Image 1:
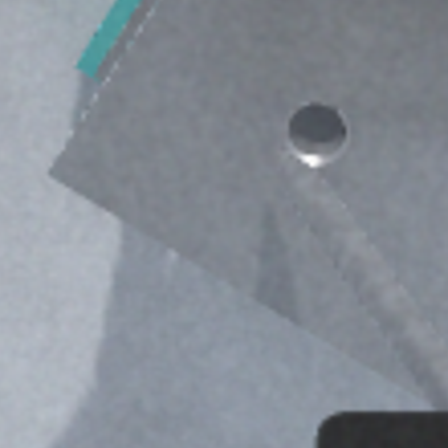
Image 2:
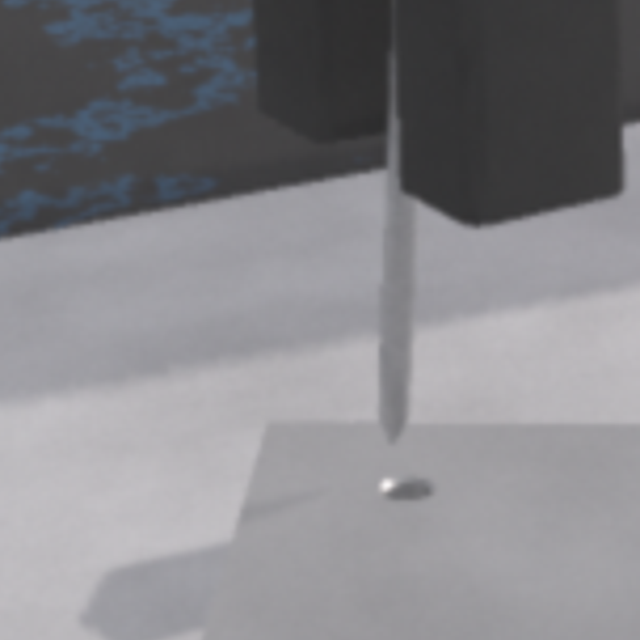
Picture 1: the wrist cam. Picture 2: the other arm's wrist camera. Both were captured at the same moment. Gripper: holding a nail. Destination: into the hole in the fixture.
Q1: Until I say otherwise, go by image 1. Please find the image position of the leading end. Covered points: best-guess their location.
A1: [279, 151]
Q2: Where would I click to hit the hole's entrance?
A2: [316, 133]
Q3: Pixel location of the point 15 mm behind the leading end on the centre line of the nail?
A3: [354, 257]
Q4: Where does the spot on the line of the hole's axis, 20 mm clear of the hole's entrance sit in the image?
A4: [298, 241]
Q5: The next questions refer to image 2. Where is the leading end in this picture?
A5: [392, 444]
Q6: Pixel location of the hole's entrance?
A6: [407, 489]
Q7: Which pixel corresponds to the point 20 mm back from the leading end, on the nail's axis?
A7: [398, 310]
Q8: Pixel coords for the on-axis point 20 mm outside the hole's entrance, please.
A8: [400, 298]
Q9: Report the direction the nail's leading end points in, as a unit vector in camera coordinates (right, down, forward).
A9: [-0.08, 0.61, 0.79]
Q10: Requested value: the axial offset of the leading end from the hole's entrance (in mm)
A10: 4
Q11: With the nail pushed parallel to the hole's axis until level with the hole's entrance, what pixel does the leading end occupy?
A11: [393, 479]
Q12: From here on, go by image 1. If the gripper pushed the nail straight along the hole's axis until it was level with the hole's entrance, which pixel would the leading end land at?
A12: [283, 132]
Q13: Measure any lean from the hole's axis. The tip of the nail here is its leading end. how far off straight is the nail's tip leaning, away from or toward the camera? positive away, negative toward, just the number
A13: -6°
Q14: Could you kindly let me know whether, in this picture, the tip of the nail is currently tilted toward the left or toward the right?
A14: The tip is tilted toward the left.
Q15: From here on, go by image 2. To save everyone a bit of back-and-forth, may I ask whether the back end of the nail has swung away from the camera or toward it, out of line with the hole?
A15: Toward
